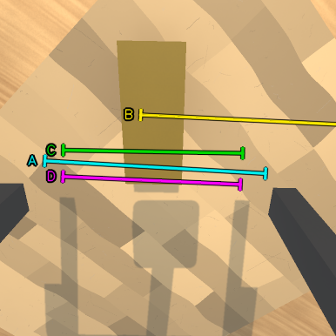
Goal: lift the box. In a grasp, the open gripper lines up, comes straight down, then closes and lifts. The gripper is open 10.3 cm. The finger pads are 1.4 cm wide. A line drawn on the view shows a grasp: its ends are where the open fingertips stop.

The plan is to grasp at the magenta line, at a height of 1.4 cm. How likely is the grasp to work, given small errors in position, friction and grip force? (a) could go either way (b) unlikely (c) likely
b
